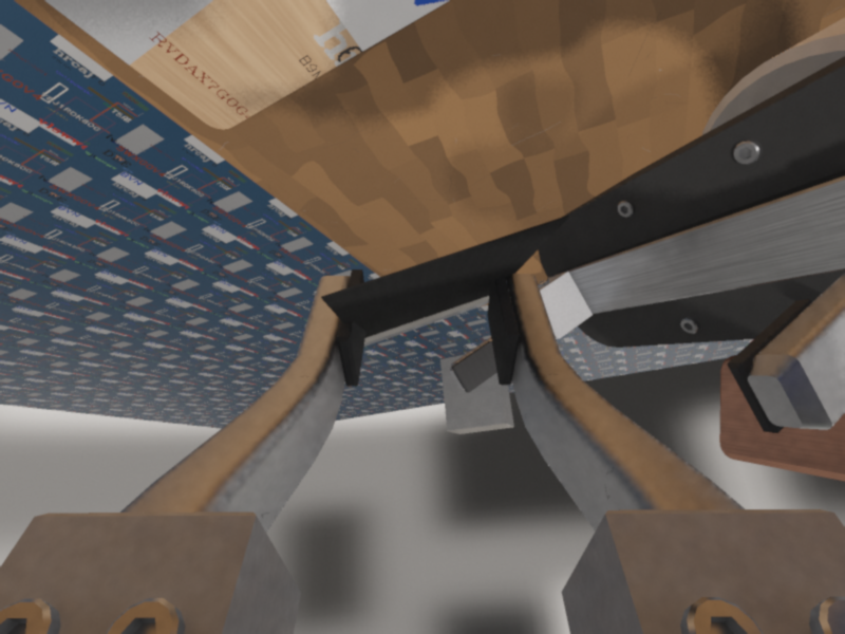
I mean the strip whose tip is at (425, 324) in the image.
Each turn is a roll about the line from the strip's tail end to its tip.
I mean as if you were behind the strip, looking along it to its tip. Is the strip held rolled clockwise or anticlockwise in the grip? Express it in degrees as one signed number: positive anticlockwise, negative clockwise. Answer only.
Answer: 19
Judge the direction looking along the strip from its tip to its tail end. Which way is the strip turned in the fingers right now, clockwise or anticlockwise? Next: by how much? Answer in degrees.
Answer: clockwise, 19°
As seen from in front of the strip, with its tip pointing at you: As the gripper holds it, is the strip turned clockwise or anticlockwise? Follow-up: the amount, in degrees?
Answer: clockwise, 19°
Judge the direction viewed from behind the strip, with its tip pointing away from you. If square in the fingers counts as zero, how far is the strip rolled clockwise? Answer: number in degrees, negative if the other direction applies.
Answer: -19
